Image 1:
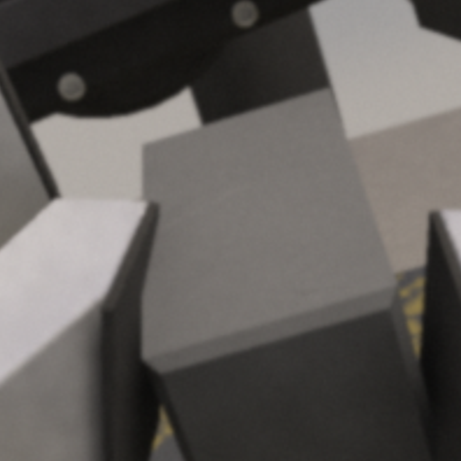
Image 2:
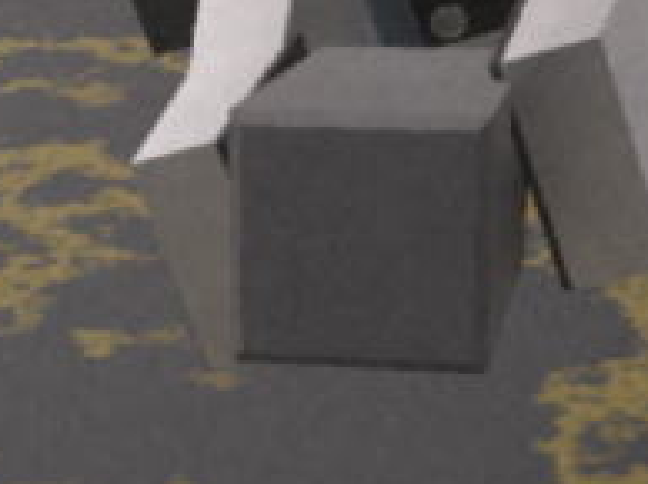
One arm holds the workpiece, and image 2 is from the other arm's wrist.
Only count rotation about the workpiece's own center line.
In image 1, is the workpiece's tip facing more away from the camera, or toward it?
away
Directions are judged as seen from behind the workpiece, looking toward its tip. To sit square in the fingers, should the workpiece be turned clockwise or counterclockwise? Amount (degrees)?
clockwise, 17 degrees
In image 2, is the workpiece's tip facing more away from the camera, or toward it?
toward
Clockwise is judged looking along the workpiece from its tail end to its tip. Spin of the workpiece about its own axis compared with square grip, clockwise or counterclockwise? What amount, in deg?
counterclockwise, 17 degrees
